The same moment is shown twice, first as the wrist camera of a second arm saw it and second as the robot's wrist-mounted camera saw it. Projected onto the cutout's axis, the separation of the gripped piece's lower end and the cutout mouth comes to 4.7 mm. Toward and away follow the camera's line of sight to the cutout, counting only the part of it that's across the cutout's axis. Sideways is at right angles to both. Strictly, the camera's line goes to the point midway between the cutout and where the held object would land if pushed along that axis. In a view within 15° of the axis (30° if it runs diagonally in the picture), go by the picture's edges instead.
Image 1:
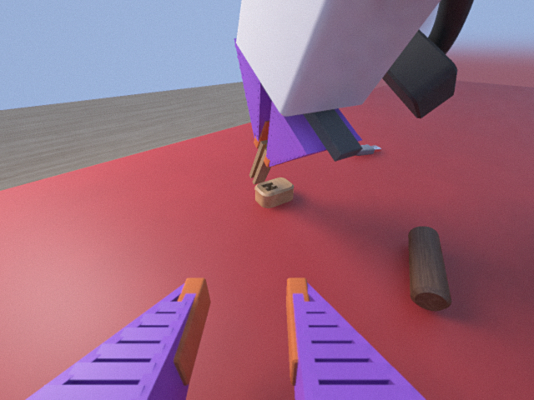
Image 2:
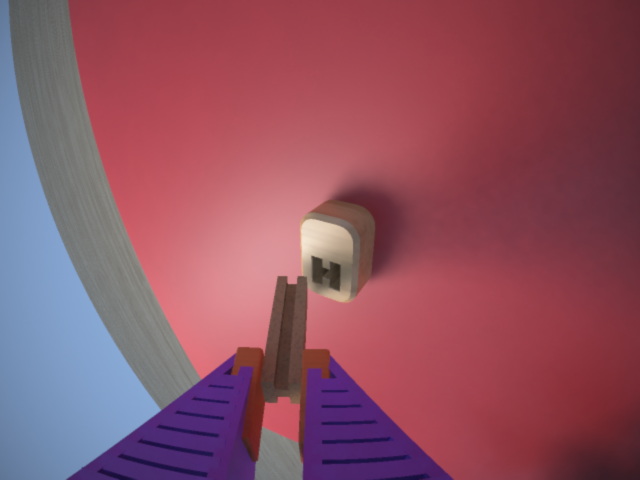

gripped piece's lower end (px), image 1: [256, 178]
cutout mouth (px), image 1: [269, 186]
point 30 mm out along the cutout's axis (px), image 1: [270, 153]
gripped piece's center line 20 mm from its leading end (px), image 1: [262, 165]
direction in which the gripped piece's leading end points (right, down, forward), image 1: [-0.28, 0.45, 0.85]
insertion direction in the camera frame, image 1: [-0.02, 0.82, 0.57]
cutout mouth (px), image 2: [325, 273]
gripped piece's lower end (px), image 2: [293, 287]
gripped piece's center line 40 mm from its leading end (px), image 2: [283, 381]
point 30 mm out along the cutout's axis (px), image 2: [271, 328]
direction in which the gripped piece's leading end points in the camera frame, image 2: [0.00, -0.51, 0.86]
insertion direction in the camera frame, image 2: [0.51, -0.43, 0.74]
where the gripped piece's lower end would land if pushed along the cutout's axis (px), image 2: [300, 280]
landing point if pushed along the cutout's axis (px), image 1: [256, 183]

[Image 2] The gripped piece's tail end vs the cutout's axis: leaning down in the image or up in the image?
down

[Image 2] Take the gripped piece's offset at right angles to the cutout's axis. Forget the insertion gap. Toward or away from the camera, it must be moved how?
Toward the camera

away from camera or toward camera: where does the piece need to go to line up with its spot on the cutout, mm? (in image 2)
toward camera, 12 mm

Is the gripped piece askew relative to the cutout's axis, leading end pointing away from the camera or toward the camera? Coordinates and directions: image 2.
away

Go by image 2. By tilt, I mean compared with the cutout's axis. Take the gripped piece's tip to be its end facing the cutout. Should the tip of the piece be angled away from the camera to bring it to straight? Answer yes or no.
no

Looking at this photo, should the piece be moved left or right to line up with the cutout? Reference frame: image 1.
It should be moved right.

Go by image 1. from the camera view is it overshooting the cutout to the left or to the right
to the left

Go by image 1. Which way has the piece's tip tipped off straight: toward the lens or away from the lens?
Away from the lens, by 28°.
